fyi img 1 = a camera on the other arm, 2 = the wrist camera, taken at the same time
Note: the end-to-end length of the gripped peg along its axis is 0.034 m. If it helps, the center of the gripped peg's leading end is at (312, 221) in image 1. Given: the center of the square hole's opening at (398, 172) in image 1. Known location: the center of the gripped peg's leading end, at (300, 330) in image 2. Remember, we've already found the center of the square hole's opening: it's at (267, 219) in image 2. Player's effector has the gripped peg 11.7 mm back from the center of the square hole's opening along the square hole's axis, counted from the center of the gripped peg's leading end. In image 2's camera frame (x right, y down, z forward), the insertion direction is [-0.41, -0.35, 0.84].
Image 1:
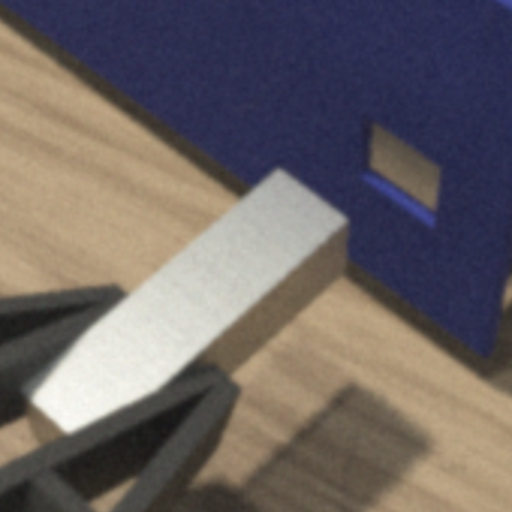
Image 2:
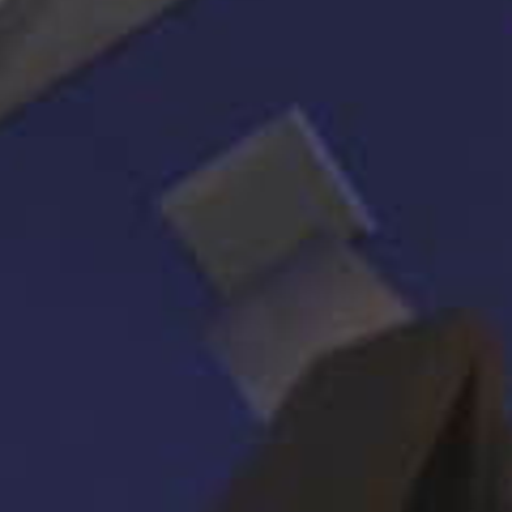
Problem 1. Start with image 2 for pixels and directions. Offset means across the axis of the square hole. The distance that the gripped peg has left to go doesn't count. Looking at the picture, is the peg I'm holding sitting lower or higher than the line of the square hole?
lower

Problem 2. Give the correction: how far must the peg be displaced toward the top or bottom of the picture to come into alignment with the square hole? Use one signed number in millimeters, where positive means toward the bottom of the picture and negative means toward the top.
-2.3 mm

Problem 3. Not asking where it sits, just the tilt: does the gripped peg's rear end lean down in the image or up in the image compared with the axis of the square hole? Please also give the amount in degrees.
down, 1.0 degrees

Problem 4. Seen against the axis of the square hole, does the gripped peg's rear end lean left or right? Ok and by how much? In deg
right, 0.2 degrees

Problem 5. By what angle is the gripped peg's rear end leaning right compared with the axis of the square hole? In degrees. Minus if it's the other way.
0.2

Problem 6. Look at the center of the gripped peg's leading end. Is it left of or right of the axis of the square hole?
left

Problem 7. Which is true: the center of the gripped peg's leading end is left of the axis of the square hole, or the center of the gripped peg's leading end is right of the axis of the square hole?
left
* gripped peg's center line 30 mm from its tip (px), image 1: (89, 417)
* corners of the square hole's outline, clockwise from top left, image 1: (364, 117), (438, 168), (431, 224), (361, 175)
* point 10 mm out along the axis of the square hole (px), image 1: (332, 232)
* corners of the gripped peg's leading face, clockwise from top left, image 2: (190, 317), (327, 222), (406, 341), (275, 435)
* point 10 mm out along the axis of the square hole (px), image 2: (317, 277)
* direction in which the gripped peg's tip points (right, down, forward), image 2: [-0.42, -0.36, 0.84]
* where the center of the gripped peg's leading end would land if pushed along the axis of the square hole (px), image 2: (243, 259)
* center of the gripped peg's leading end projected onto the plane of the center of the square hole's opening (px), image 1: (390, 150)

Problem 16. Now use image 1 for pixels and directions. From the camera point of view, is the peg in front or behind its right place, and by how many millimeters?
In front, 1.8 mm

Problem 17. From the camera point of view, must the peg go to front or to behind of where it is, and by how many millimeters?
To behind, 1.8 mm
